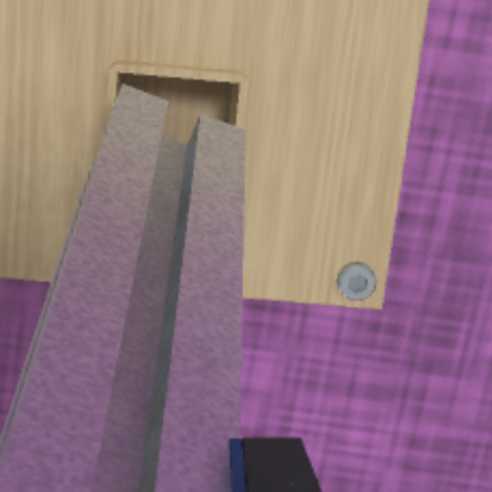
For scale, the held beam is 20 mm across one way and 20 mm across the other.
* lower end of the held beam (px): (161, 163)
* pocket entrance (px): (173, 137)
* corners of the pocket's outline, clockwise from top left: (117, 72), (240, 83), (227, 200), (108, 189)
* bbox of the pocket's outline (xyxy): [108, 72, 240, 200]
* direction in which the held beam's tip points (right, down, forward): [0.06, -0.43, 0.90]
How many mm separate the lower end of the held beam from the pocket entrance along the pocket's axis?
Can't tell exactly when looking along the axis: roughly 8 to 29 mm. A look from the side would help.
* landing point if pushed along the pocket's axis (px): (163, 139)
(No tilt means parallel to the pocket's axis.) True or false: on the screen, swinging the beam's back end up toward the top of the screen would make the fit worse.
False
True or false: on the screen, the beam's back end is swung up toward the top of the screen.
False
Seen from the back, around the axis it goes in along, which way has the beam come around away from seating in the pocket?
Clockwise
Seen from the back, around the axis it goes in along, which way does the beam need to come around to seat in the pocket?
Counterclockwise
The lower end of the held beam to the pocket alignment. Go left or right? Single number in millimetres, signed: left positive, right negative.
-1.7
